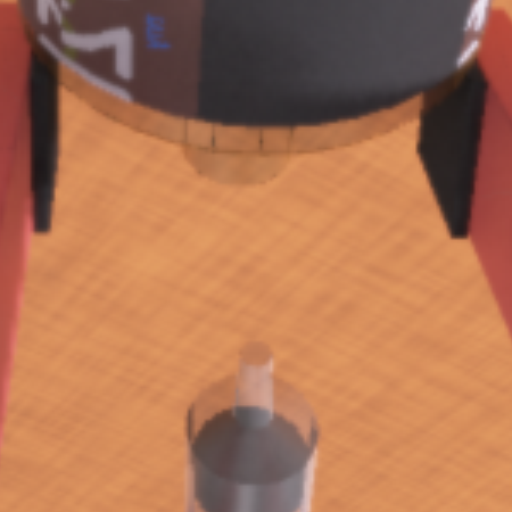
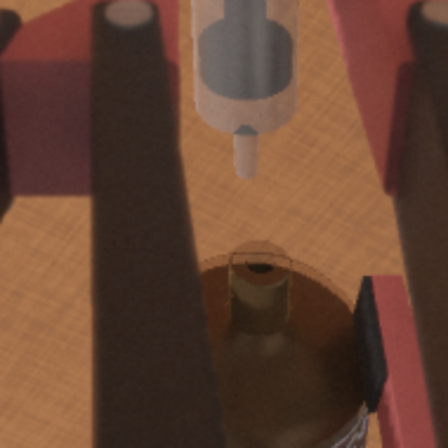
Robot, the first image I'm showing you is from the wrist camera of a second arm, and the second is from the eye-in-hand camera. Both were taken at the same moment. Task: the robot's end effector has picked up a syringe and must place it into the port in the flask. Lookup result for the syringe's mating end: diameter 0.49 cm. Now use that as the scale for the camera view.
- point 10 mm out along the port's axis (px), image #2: (261, 223)
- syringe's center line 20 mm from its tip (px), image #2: (245, 78)
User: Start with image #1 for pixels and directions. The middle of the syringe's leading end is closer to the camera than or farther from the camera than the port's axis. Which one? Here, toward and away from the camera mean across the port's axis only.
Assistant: closer
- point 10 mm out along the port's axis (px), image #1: (231, 212)
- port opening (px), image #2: (260, 262)
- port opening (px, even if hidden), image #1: (236, 150)
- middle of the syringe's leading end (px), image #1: (256, 353)
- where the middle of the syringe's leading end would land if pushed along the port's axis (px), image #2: (243, 288)
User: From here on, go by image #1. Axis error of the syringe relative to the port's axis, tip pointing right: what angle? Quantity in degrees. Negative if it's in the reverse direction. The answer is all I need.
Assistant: -2
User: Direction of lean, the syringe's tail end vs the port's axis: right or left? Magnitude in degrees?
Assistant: 2 degrees right
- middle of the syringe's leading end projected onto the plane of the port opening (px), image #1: (274, 190)
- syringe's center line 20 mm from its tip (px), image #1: (250, 448)
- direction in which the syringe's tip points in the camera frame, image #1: [-0.02, -0.76, -0.65]
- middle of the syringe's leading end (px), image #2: (246, 171)
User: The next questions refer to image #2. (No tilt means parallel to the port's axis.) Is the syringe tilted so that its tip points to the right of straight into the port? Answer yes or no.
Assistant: yes
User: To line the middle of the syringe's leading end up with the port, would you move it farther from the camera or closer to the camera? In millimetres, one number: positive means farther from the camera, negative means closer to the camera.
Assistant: 7
